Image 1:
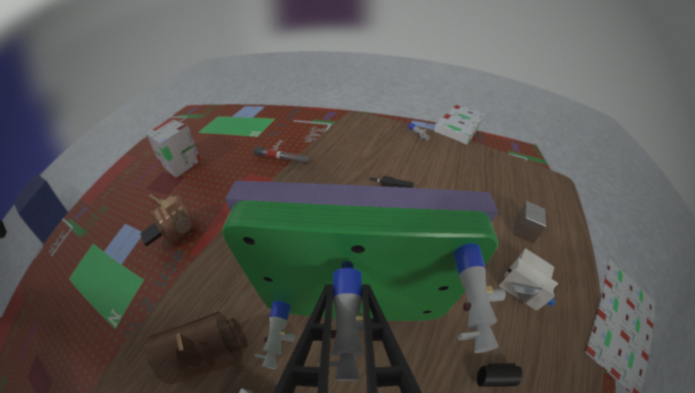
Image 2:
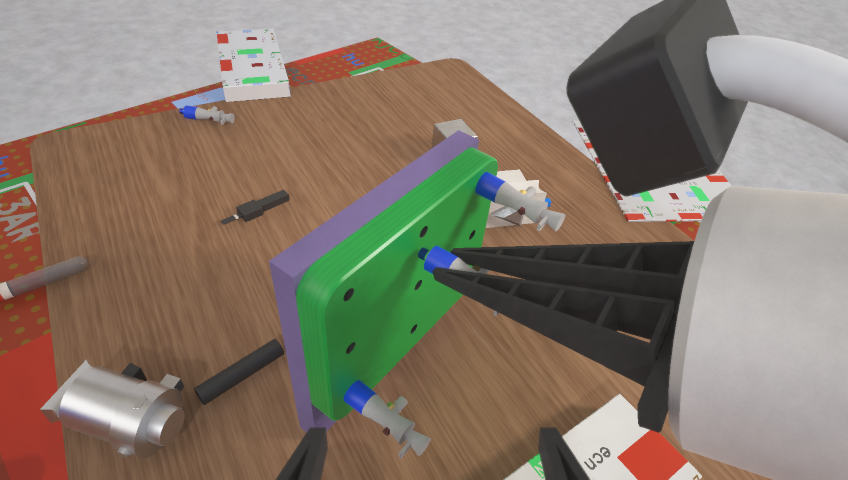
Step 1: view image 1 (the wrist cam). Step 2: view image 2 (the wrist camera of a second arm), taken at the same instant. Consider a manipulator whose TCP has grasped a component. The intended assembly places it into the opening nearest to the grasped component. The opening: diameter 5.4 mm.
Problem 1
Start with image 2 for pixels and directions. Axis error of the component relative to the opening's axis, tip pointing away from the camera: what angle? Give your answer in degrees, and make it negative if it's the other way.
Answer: -3
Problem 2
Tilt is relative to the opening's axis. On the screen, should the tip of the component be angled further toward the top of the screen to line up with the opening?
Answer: Yes
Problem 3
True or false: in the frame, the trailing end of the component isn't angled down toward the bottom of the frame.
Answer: True
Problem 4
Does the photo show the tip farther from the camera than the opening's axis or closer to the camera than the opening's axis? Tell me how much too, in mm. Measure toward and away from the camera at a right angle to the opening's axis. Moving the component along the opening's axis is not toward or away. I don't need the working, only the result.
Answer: farther, 3.4 mm
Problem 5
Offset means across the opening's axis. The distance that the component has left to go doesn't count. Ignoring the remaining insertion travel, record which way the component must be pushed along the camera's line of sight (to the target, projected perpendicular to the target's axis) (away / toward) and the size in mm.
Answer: Toward, 3.4 mm
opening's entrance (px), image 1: (357, 249)
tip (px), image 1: (347, 263)
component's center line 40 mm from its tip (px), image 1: (347, 360)
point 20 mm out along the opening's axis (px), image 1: (355, 295)
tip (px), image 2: (420, 252)
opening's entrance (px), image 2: (423, 231)
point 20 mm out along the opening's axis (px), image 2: (462, 254)
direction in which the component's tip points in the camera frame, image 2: [-0.84, -0.43, 0.34]
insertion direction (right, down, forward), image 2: [-0.80, -0.46, 0.38]
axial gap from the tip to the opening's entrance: 2.1 mm
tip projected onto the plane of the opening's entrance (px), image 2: (416, 249)
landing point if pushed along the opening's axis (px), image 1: (347, 259)
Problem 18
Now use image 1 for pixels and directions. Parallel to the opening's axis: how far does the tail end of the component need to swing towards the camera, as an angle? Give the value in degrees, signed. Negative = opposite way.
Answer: 0
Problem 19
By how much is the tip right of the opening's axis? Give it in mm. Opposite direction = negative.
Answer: -3.8
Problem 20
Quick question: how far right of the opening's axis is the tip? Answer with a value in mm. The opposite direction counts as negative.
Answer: -3.8
